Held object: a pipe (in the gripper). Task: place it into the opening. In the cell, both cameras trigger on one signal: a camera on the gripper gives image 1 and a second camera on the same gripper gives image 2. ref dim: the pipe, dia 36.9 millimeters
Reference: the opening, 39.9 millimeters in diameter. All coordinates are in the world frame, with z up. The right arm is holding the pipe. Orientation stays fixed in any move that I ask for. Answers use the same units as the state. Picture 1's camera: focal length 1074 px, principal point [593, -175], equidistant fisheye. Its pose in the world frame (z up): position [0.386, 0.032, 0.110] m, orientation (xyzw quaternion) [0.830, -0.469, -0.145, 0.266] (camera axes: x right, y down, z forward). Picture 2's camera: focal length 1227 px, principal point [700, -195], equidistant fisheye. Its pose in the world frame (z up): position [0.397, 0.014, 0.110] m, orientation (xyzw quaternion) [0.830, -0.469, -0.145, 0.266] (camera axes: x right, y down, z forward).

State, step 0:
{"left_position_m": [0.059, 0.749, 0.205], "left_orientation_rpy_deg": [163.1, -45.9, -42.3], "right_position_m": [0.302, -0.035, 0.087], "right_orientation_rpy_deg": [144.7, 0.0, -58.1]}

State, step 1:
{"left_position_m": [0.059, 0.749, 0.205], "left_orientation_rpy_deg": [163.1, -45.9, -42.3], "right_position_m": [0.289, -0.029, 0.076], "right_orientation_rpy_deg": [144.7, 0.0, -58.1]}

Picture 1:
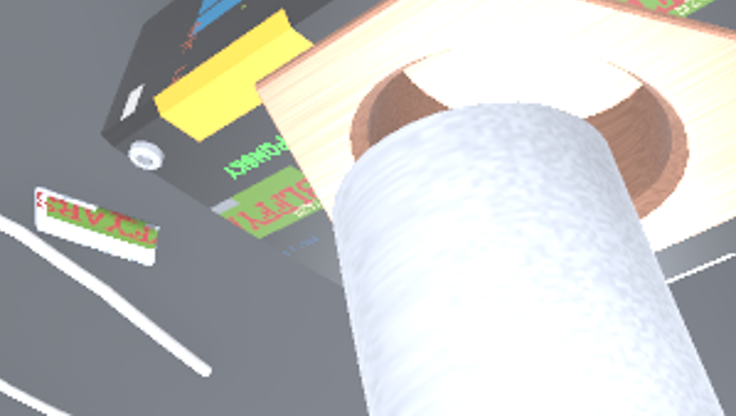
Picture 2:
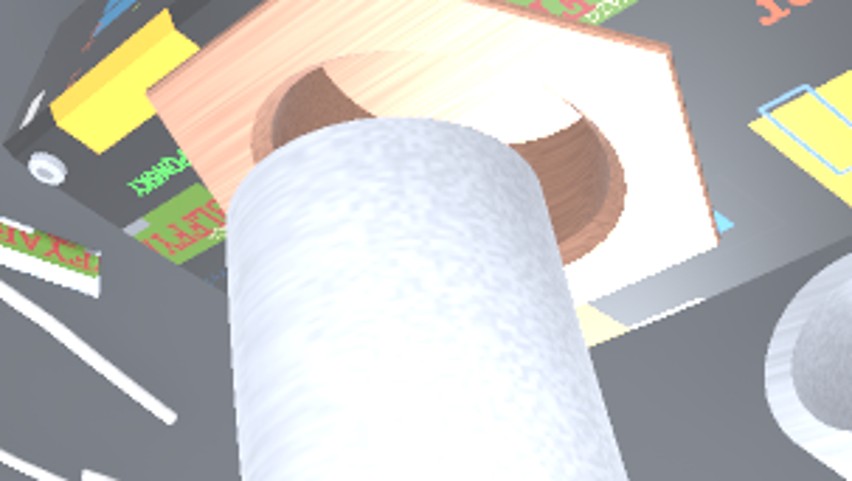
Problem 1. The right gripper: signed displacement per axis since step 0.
[-0.013, 0.006, -0.011]
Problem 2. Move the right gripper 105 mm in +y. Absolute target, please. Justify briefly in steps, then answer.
Now at [0.289, -0.029, 0.076]
Move by [0.000, 0.105, 0.000]
x: 0.289 + 0.000 = 0.289
y: -0.029 + 0.105 = 0.076
z: 0.076 + 0.000 = 0.076
=> [0.289, 0.076, 0.076]
